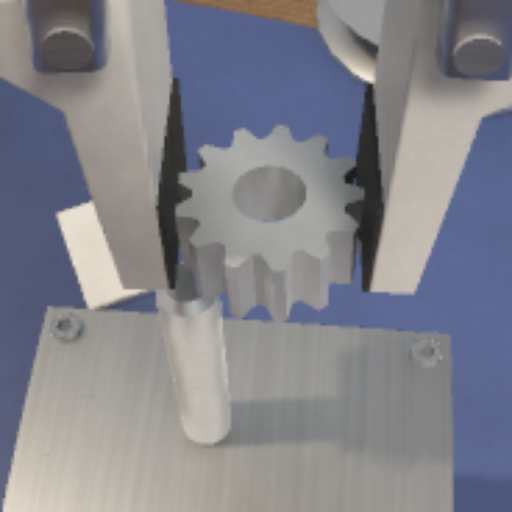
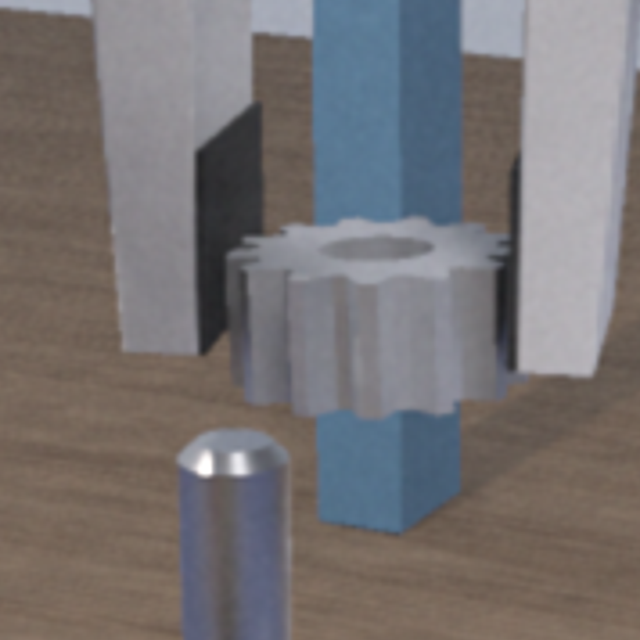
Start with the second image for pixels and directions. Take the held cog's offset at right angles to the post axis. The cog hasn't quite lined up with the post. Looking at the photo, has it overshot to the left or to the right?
It has overshot to the right.

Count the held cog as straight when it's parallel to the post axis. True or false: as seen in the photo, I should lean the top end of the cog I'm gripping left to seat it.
False
